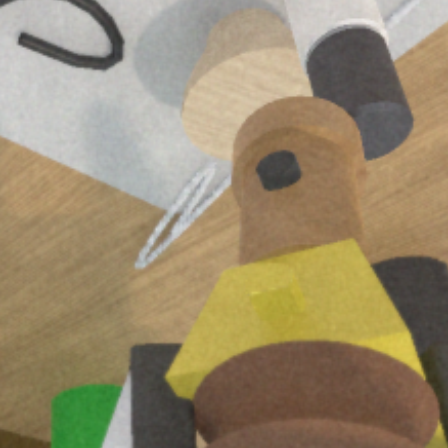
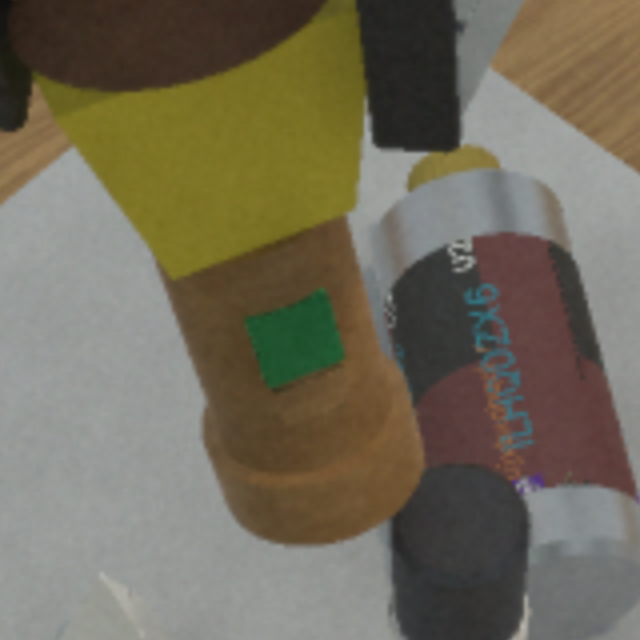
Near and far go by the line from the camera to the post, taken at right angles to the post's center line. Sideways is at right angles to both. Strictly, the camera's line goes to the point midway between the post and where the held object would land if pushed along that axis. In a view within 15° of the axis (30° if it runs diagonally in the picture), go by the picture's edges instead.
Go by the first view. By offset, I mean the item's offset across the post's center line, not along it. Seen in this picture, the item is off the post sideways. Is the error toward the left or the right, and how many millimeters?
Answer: Toward the left, 13 mm
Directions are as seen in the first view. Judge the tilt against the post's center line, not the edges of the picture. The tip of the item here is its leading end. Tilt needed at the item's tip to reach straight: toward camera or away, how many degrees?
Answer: Toward, 17°
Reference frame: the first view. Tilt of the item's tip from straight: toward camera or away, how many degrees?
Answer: Away, 17°
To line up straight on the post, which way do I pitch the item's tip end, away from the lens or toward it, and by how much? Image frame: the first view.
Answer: Toward the lens, 17°
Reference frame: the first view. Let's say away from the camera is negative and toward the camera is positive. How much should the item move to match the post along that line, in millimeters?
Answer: -8 mm
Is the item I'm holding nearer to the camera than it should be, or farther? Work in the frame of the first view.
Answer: It's nearer than it should be.
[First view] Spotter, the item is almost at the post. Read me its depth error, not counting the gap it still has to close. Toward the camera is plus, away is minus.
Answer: +8 mm
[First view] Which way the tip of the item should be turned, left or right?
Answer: It should be turned to the left.
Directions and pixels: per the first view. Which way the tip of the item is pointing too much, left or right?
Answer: It points too much to the right.
